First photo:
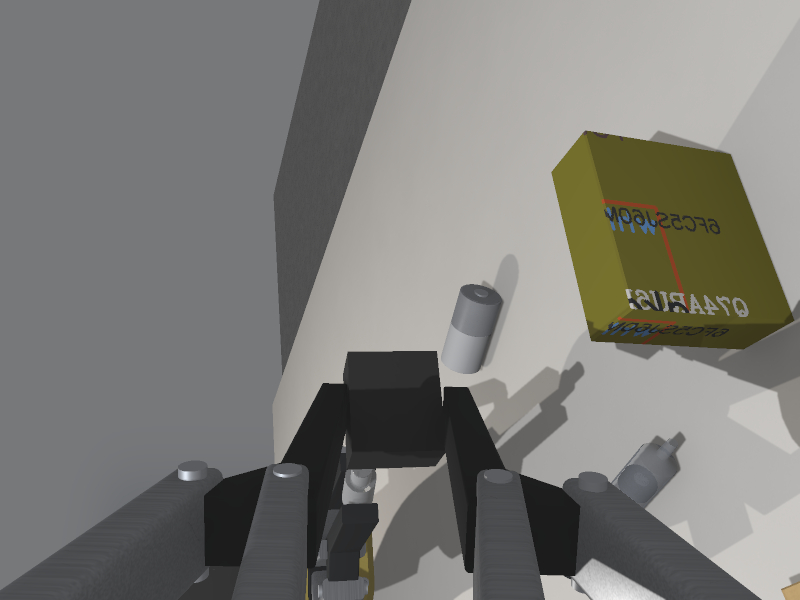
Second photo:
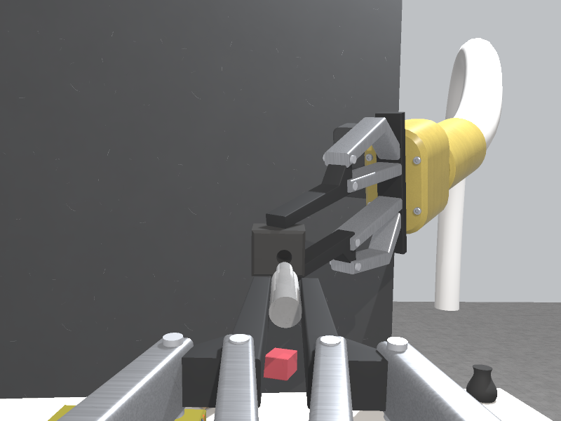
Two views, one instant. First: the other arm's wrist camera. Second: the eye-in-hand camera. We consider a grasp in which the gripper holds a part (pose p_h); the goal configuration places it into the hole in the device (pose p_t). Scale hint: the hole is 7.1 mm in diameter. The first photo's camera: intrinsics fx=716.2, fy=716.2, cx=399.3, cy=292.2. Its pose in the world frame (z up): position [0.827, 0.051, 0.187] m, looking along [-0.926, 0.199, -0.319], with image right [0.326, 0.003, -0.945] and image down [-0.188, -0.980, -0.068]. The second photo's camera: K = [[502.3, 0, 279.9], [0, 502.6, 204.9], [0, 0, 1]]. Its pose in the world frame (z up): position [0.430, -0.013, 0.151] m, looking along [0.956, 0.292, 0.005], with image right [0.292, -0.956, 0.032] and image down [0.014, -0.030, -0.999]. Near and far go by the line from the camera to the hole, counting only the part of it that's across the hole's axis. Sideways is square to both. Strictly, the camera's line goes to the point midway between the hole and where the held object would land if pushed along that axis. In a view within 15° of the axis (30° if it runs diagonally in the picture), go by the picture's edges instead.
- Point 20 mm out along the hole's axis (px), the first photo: (383, 452)
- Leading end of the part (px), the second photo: (284, 269)
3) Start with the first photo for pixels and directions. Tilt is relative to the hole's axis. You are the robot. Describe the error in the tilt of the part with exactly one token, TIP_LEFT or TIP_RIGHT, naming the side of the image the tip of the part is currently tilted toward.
TIP_LEFT
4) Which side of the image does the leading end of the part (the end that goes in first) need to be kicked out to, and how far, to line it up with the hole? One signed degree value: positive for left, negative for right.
-3°
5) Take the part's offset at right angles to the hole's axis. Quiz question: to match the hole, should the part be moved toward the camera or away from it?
Away from it
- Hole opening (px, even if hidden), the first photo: (393, 431)
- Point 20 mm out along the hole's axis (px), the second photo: (284, 270)
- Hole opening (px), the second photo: (284, 257)
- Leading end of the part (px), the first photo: (362, 466)
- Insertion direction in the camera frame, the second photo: [0.01, -0.17, 0.99]
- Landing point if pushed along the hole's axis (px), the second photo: (284, 247)
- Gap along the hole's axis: 34.0 mm
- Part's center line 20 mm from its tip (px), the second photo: (285, 289)
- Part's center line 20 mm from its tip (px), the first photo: (359, 483)
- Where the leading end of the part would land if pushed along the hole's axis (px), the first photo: (375, 432)
